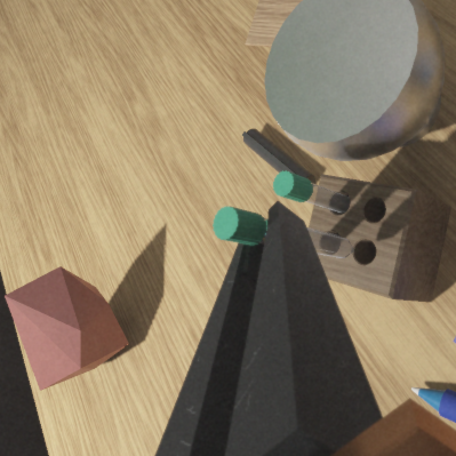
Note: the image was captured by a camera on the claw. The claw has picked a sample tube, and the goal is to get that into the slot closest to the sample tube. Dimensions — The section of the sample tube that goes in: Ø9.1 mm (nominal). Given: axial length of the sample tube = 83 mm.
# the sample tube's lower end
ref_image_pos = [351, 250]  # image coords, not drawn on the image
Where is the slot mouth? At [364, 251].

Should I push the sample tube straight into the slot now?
Yes. It's lined up and straight, so push it straight in.
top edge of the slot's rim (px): [367, 239]
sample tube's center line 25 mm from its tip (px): [321, 243]
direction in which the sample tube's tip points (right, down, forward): [0.56, 0.23, 0.79]
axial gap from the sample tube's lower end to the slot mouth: 10.9 mm
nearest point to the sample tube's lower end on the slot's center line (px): [353, 249]
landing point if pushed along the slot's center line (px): [363, 252]
